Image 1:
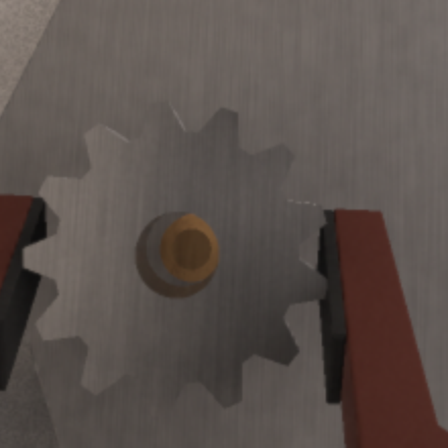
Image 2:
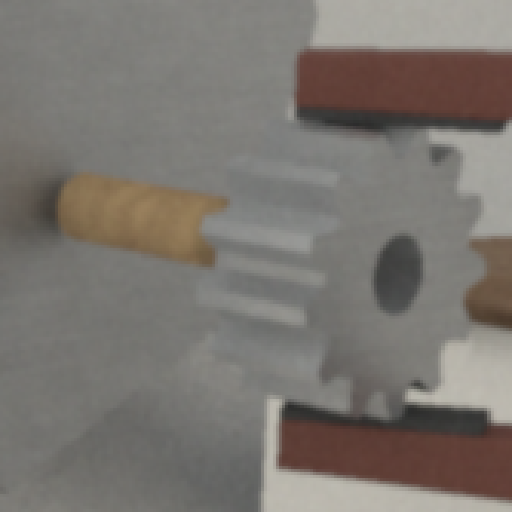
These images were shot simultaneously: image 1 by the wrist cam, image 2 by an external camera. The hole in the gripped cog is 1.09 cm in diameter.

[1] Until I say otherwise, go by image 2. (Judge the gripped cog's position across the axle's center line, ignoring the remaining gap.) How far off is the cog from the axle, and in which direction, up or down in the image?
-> 1 mm down

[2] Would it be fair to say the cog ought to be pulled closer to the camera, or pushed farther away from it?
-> pushed

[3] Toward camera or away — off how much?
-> 1 mm toward the camera.
